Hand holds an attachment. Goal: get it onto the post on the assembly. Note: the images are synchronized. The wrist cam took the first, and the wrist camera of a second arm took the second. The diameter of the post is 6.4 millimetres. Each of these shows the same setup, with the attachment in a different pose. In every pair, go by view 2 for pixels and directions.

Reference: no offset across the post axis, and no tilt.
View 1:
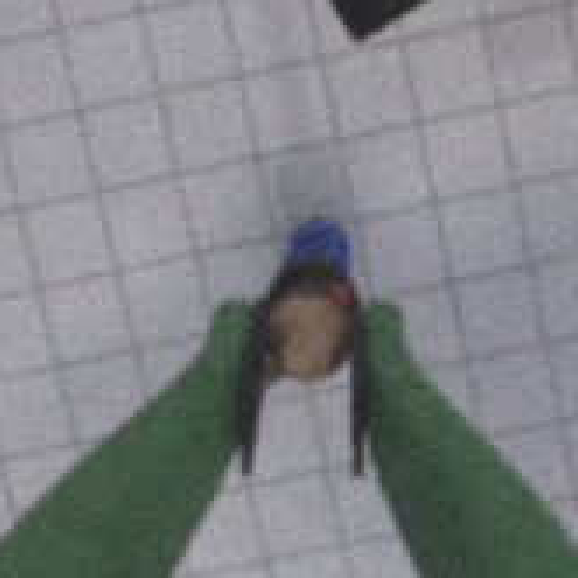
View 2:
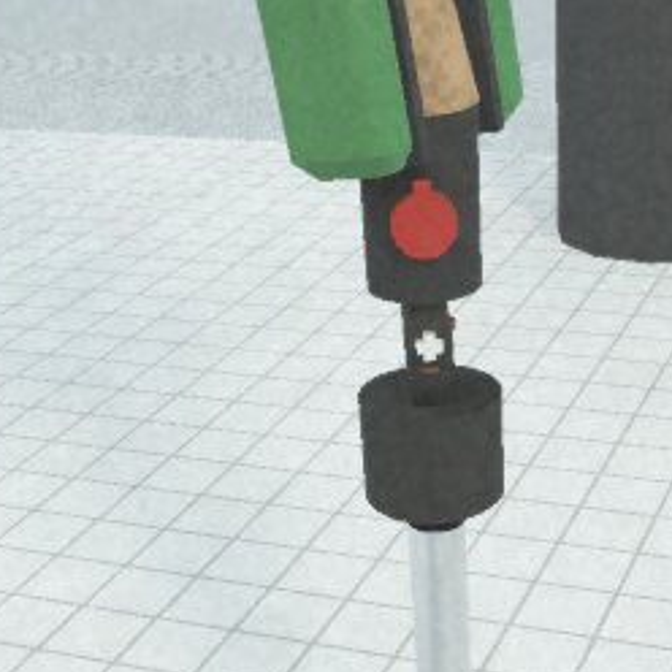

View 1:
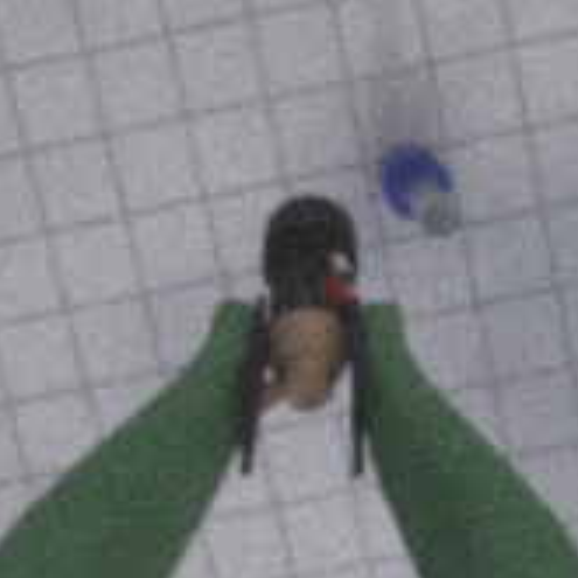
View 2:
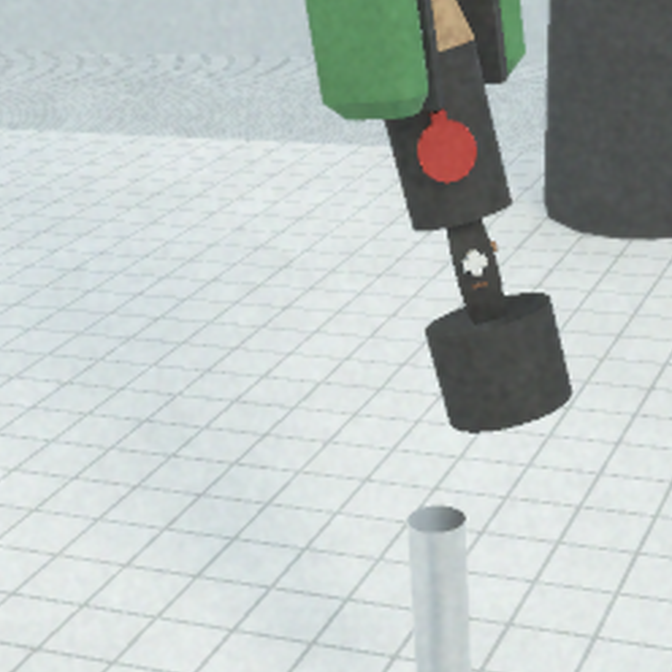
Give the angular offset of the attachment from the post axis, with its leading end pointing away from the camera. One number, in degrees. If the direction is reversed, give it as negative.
-7
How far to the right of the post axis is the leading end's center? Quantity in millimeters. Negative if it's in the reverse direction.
+8.9
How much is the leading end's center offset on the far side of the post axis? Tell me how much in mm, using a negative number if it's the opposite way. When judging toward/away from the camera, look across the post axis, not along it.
+19.2
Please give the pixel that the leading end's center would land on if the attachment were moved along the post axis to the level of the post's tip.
(511, 441)
